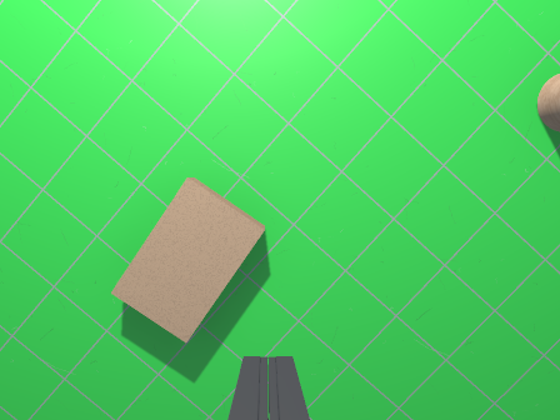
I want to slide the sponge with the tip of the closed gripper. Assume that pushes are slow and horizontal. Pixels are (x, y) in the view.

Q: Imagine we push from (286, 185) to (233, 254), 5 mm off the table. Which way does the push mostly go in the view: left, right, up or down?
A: down

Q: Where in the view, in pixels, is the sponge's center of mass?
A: (190, 258)

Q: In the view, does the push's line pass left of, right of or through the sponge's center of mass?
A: Right of it

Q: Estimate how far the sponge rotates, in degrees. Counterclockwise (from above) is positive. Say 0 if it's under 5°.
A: -20
